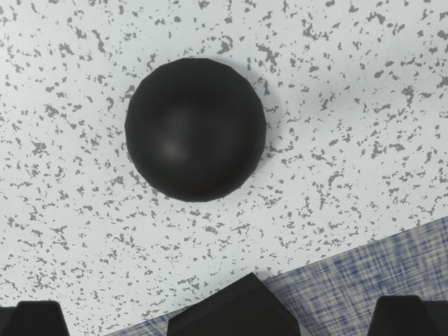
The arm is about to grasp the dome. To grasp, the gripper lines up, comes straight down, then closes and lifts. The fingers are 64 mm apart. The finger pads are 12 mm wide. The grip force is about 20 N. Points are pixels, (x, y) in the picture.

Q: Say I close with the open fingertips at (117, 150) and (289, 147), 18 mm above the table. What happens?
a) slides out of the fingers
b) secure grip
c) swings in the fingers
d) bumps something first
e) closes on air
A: a
